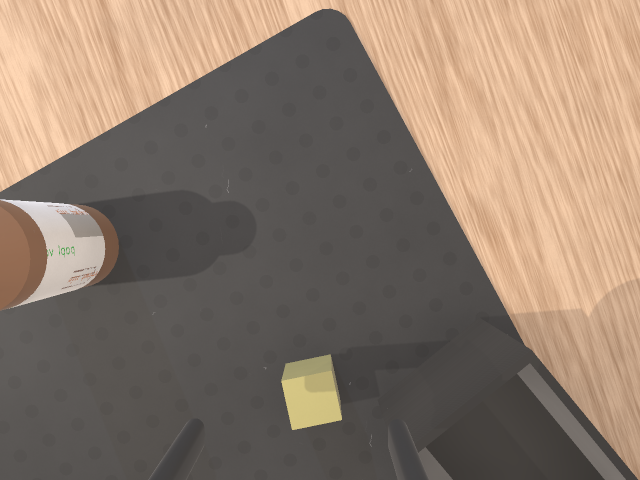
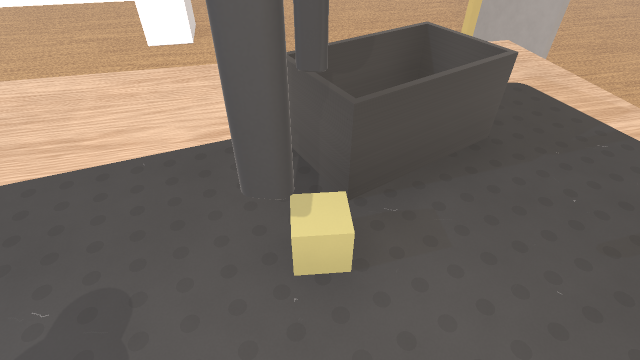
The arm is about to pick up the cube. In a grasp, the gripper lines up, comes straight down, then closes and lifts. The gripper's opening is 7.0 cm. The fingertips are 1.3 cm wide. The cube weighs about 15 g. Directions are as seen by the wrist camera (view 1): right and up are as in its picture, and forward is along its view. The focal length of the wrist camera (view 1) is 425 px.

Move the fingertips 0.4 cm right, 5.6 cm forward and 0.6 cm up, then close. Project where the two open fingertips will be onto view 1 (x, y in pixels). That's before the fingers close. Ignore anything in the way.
(242, 373) and (378, 373)

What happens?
It's held firmly, and lifts cleanly.

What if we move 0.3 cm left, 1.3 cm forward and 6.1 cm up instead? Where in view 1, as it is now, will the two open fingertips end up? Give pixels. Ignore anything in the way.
(206, 273) and (375, 273)

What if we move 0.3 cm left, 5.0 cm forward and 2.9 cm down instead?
(226, 446) and (366, 447)
